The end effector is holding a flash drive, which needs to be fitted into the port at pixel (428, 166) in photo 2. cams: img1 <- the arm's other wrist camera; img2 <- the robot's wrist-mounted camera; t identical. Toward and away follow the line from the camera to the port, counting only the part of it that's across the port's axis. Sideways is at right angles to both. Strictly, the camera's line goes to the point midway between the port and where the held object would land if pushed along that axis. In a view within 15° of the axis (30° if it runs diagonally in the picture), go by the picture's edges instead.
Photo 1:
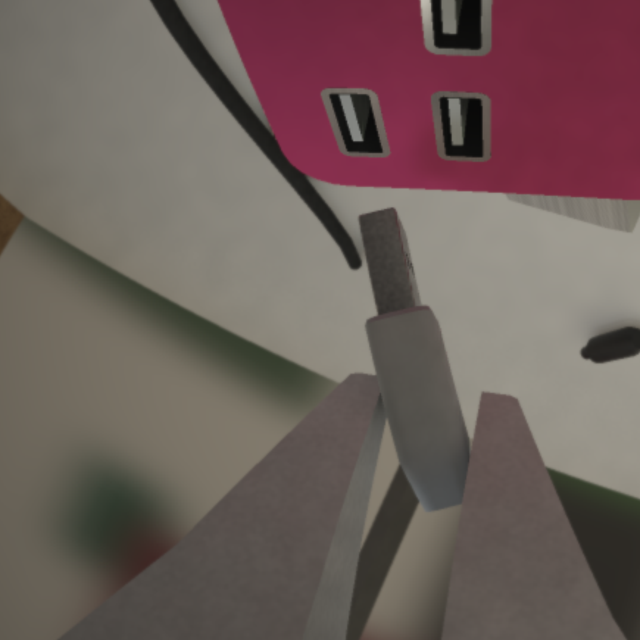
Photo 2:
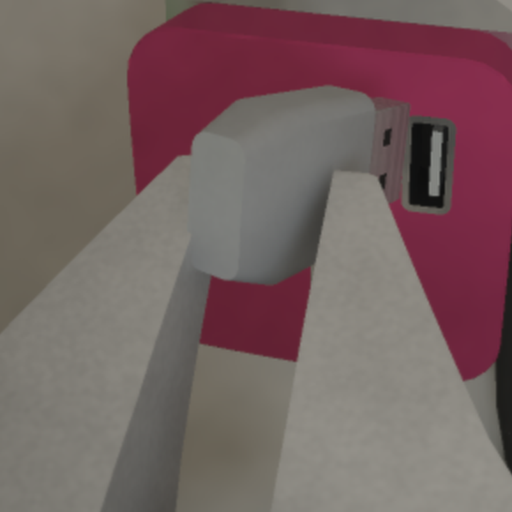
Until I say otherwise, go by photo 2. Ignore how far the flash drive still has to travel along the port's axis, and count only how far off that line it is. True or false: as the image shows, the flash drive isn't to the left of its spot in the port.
False
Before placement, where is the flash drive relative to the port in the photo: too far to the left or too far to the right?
It's too far to the left.
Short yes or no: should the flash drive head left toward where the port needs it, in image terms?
No
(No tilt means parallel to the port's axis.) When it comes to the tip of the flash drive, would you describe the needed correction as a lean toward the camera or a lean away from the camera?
Toward
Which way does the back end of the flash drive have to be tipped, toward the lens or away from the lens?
Away from the lens
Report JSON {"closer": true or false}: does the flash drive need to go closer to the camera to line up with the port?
{"closer": false}
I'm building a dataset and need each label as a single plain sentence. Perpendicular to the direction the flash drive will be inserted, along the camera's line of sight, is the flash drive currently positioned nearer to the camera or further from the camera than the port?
It is positioned nearer to the camera.
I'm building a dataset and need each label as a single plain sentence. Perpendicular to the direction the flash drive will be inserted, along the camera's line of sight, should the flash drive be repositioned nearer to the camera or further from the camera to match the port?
It should be repositioned further from the camera.
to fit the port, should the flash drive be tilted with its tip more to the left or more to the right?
left
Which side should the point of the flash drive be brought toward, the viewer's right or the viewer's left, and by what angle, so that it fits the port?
The viewer's left, 19°
